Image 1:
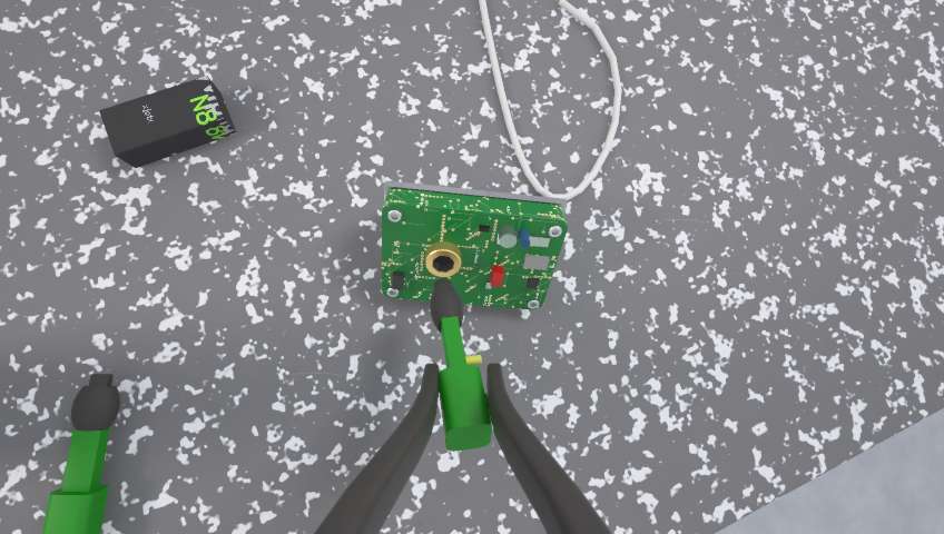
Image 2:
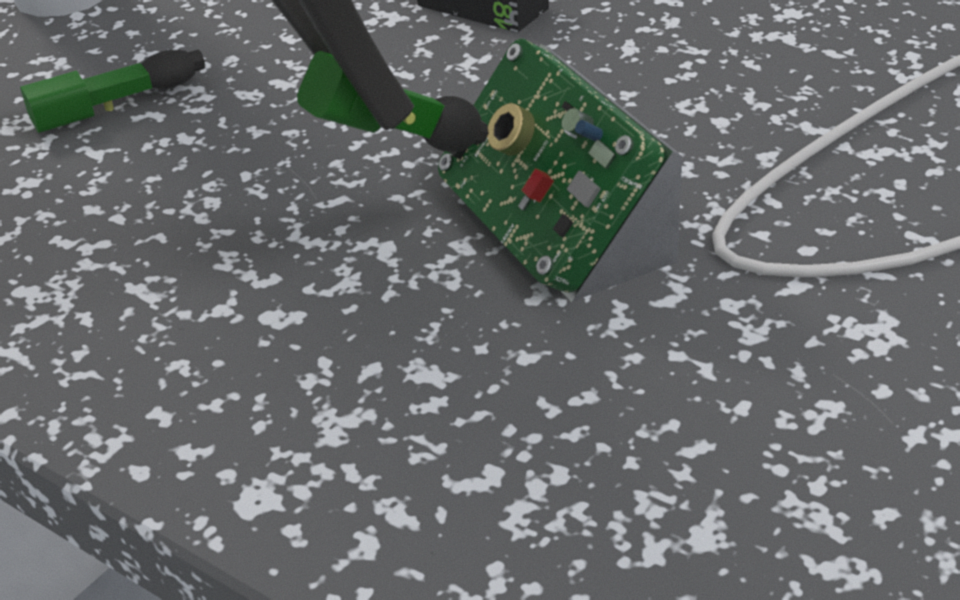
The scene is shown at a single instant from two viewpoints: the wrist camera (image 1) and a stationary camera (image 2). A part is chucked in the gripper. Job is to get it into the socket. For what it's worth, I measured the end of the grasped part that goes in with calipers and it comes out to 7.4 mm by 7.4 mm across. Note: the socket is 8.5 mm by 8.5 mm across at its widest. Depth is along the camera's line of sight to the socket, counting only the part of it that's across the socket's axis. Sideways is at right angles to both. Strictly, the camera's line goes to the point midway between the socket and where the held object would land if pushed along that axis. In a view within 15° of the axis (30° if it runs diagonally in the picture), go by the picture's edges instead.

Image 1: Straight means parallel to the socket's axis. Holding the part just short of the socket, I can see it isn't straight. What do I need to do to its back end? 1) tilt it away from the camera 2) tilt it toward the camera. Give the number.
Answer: 2

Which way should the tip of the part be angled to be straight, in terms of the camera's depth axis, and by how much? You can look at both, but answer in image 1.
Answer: Away from the camera, 4°

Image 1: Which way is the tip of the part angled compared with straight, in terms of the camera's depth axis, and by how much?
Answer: Toward the camera, 4°

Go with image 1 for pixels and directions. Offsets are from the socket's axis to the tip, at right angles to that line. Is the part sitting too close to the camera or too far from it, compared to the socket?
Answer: Too far

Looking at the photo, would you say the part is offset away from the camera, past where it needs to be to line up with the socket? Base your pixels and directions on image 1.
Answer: Yes

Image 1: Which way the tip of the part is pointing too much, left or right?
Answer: It points too much to the left.

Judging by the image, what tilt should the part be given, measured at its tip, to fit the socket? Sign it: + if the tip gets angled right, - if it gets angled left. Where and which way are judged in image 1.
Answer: 9°
